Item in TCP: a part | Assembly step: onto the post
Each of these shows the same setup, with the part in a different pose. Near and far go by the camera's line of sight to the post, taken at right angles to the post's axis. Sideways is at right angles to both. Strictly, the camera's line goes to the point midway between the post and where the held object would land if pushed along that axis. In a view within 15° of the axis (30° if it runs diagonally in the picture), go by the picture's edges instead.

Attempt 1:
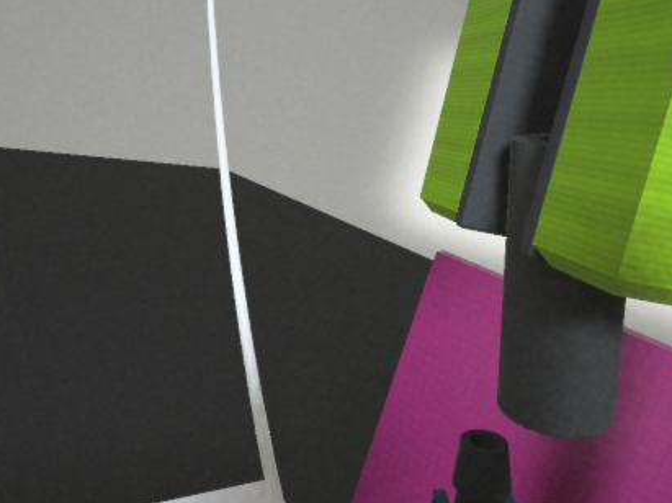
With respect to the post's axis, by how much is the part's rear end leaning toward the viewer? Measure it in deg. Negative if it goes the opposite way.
2.8

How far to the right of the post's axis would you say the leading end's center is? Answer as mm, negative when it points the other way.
7
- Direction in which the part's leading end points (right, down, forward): [0.02, 0.97, 0.23]

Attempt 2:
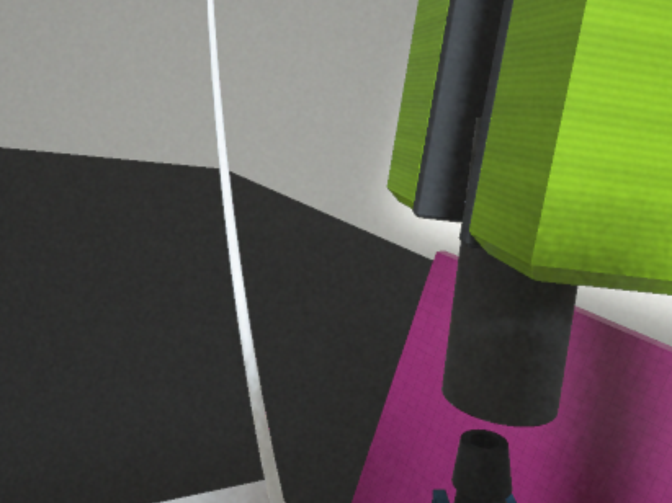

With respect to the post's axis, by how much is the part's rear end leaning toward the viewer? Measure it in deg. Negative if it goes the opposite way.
-3.2

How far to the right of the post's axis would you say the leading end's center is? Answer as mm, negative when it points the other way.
1
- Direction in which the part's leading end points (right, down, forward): [-0.08, 0.98, 0.16]

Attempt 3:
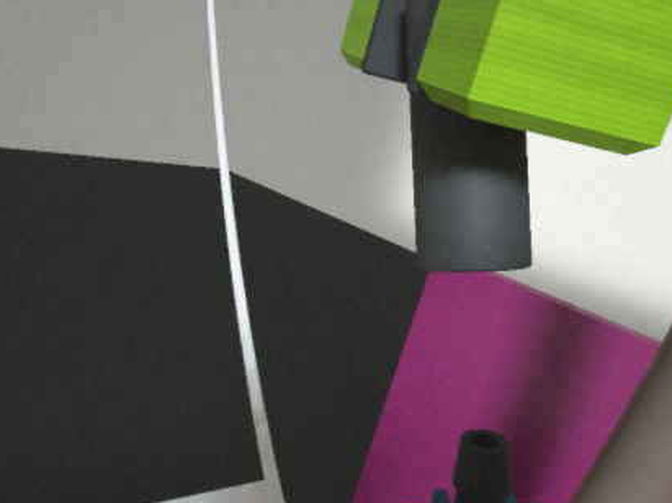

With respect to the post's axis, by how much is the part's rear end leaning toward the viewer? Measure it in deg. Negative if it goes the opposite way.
-10.0

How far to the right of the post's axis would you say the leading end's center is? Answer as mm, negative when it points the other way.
-2
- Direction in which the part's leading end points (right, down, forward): [0.04, 1.00, -0.01]

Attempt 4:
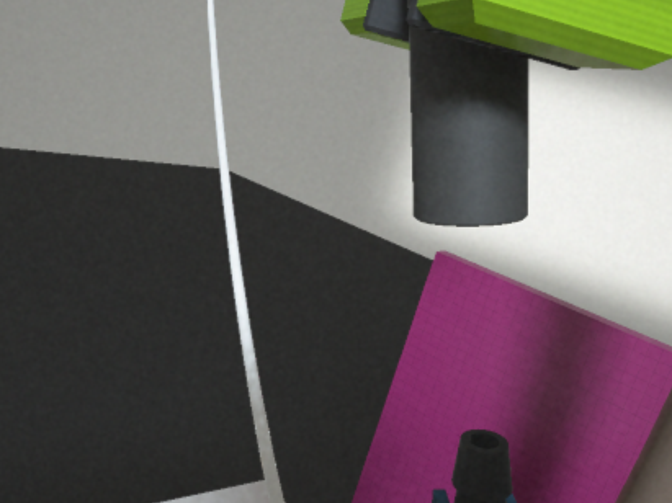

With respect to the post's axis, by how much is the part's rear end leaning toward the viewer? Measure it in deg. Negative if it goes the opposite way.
-0.5

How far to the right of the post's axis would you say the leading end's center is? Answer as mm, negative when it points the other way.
-3
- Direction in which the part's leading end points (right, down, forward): [0.05, 0.99, 0.16]

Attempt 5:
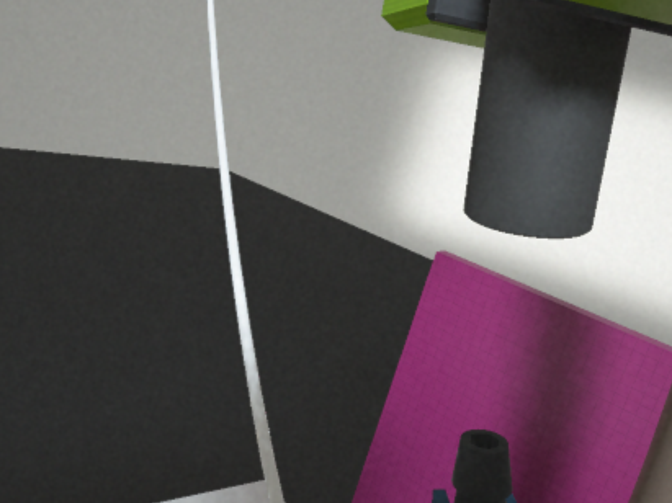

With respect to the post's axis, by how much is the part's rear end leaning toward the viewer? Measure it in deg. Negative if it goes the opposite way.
5.3

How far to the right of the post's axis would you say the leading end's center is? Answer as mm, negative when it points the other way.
3
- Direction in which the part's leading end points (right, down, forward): [-0.05, 0.95, 0.30]

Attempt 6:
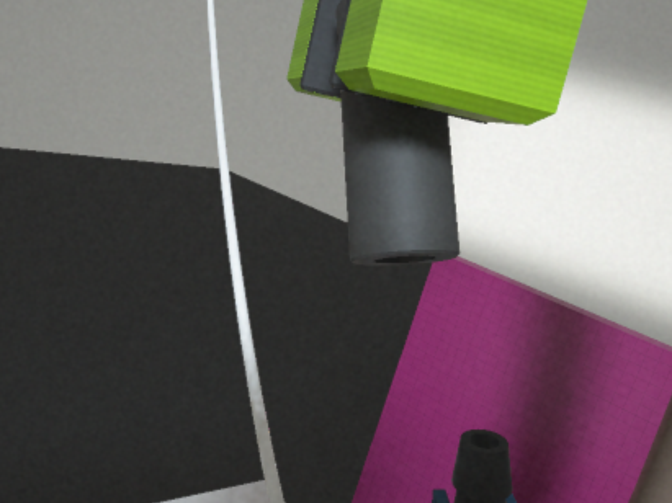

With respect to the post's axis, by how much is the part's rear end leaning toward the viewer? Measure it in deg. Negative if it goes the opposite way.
-19.9

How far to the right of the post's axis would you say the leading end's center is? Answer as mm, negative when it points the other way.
-10
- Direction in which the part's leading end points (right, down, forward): [0.04, 0.98, -0.18]

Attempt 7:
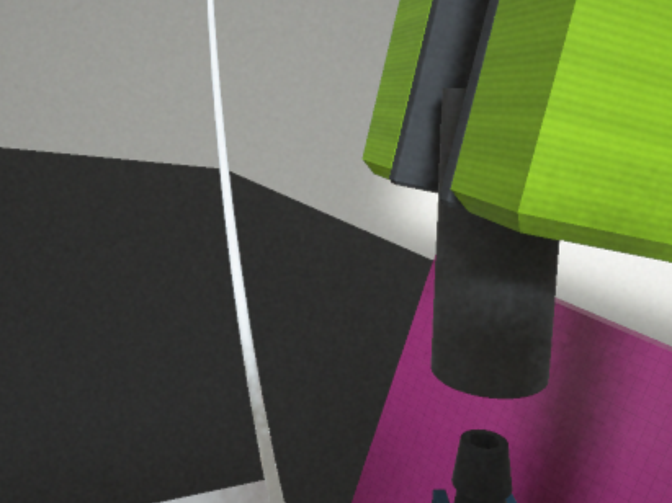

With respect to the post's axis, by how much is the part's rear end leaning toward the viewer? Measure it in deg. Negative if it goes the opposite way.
0.0

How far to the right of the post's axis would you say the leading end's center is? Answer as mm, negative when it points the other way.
0
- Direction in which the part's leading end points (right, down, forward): [0.00, 0.98, 0.19]

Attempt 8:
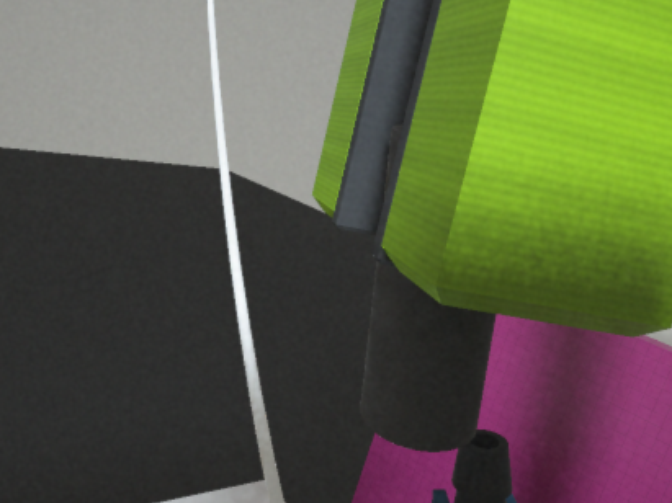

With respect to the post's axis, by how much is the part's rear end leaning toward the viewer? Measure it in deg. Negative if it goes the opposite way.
3.4

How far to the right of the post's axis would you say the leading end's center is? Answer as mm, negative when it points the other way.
-7
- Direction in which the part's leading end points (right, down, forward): [-0.07, 0.96, 0.27]
